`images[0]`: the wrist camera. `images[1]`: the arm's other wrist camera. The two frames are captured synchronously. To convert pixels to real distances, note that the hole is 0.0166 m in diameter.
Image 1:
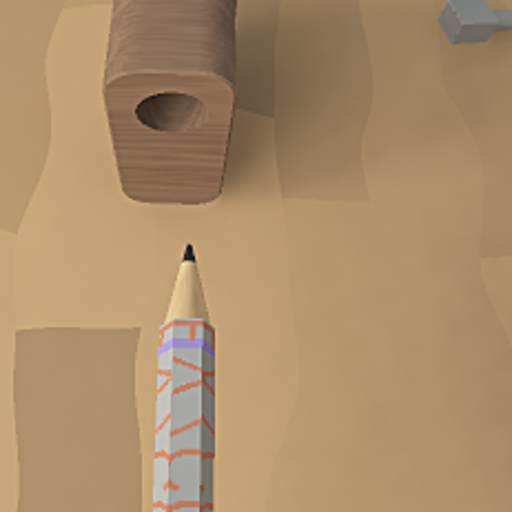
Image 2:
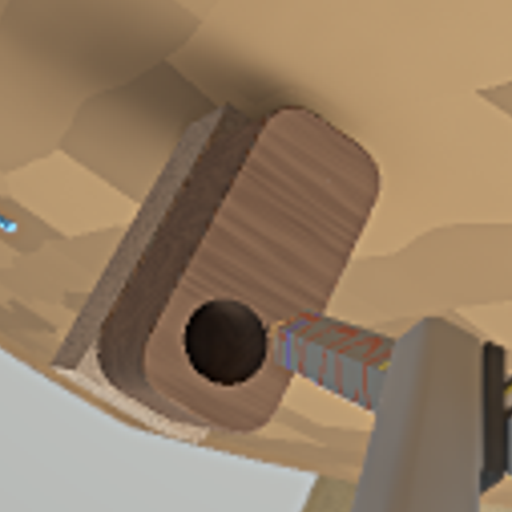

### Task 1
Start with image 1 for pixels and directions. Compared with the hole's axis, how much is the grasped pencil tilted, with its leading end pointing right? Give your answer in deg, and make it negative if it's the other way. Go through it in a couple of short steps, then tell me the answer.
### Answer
Leading end at (189, 245)
30 mm back along its center line: (186, 389)
If it were straight, that would be at (184, 394)
The difference has a component of 0.5 px right
At about 5.38 px/mm, that's 0.5 / 5.38 = 0.1 mm
Its tail end leans asin(0.1 / 30) = 0° that way
So: 0
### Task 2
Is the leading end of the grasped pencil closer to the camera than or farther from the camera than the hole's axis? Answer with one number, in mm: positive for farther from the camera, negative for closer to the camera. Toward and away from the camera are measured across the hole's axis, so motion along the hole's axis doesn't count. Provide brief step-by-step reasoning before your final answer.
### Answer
Image 1: leading end at (189, 245), hole at (172, 113)
Image 2: leading end at (270, 327), hole at (226, 341)
Let g be the gap along the axis, d the offset away from image 1's camera, and s the offset to the right in image 1
s ≈ 4.6 mm
In image 1 it looks 26.2 mm out along the axis: 0.84 g + 0.55 d - 0.01 s = 26.2
In image 2 it looks -2.1 mm across the axis (down is positive): -0.85 d - 0.52 s = -2.1
Solving: g = 31.5 mm, d = -0.3 mm
So: -0.3
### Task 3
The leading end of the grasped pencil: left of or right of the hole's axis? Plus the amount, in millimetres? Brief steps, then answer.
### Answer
Leading end at (189, 245), hole at (172, 113)
Gap along the axis ≈ 31.5 mm
Pushed straight in, it lands at (193, 113)
Its miss has a component of 20.6 px right
Scale that way ≈ 4.49 px/mm
Offset = 20.6 / 4.49 = 4.6 mm
So: right, 4.6 mm
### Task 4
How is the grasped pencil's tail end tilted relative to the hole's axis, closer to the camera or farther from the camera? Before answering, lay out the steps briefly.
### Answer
If it were straight, the grasped pencil would be seen about 70° from end-on
It's seen about 59° from end-on
Its tail end leans 70 - 59 = 11° closer to the camera, so its leading end points farther from the camera
So: closer
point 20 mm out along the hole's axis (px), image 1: (168, 193)
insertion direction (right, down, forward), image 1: [0.03, -0.97, 0.23]
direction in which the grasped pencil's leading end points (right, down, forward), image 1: [0.03, -0.91, 0.41]
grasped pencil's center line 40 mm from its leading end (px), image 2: (365, 369)
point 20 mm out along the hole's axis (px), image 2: (267, 341)
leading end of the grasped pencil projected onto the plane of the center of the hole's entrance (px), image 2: (205, 330)
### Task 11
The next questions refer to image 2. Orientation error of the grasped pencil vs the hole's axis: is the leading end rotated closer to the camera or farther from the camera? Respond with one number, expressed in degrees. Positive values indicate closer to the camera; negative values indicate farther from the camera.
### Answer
-6
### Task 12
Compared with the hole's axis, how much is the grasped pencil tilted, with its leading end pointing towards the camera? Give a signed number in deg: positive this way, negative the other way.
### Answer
-6
